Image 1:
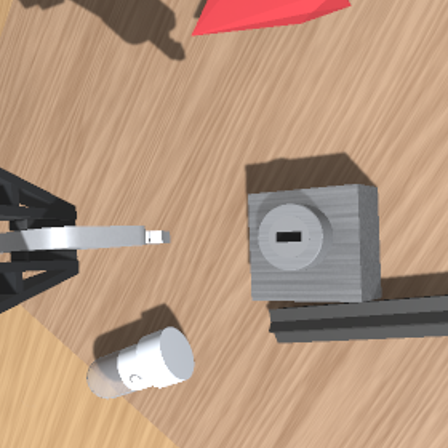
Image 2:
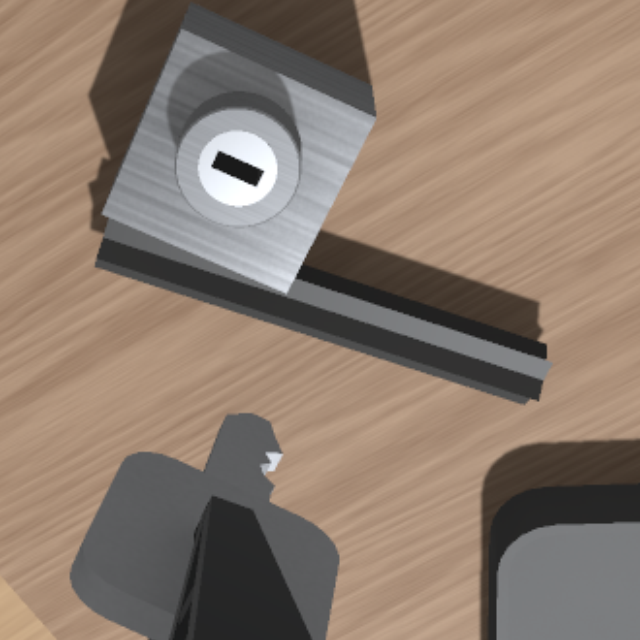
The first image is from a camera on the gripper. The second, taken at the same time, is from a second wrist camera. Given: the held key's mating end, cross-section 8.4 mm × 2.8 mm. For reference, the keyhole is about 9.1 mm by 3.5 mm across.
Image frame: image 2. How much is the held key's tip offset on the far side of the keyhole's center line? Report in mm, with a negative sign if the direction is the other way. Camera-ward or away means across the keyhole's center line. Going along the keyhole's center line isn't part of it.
3
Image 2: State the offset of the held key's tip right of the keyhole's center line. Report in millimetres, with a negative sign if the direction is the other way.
7
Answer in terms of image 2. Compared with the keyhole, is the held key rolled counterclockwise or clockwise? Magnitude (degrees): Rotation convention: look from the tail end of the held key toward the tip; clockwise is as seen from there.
counterclockwise, 1 deg
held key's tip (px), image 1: (165, 237)
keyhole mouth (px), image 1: (288, 236)
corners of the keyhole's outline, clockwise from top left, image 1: (275, 232), (301, 231), (301, 241), (276, 242)
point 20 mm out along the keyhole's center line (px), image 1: (262, 236)
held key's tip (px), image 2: (256, 425)
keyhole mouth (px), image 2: (237, 168)
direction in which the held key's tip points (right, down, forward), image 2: [0.15, -0.41, 0.90]
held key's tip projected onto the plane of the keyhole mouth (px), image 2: (273, 186)
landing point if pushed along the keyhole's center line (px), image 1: (309, 236)
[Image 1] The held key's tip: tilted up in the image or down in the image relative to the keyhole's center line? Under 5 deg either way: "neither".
neither
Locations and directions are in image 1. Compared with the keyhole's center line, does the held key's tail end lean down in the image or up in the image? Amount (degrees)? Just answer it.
down, 1 deg
